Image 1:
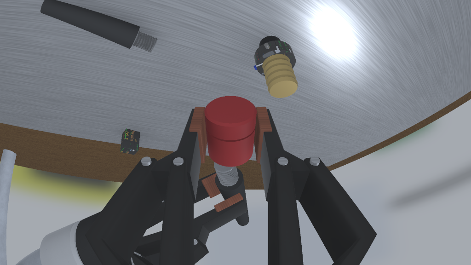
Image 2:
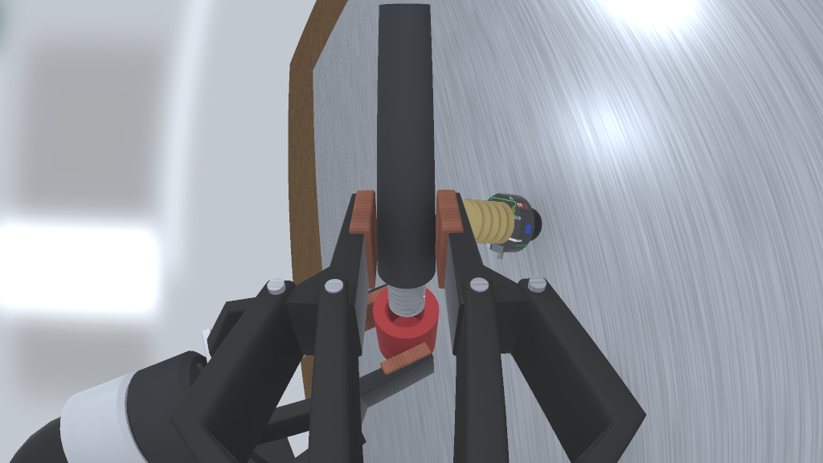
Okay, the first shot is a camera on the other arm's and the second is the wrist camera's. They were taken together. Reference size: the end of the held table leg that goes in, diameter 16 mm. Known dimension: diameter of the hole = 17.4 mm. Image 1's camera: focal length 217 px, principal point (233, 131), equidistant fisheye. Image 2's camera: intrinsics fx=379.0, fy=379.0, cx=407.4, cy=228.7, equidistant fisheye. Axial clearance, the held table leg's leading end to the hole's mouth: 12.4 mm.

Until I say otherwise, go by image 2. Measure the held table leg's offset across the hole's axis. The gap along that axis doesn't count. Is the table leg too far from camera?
No
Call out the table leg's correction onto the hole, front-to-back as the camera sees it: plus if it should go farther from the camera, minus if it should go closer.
+5.0 mm
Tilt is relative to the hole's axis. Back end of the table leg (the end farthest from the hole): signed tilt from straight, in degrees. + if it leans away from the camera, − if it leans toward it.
11°
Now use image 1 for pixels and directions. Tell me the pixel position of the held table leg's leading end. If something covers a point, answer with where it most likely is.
(224, 163)
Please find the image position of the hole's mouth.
(230, 149)
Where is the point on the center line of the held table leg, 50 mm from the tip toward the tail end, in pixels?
(234, 194)
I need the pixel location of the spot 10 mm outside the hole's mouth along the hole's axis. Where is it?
(230, 159)
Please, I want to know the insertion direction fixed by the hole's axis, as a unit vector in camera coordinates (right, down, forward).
[0.01, -0.76, -0.65]
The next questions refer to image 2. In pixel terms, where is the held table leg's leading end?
(406, 304)
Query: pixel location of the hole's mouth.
(406, 309)
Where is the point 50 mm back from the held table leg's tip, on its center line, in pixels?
(406, 206)
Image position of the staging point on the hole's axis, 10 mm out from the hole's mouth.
(405, 297)
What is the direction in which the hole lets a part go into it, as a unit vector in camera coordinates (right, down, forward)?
[0.01, 0.68, 0.73]
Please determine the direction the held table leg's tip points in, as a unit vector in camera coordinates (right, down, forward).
[0.00, 0.81, 0.59]
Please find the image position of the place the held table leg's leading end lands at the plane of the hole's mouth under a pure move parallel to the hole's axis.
(407, 318)
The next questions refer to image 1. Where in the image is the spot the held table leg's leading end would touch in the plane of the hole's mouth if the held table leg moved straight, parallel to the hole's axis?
(223, 151)
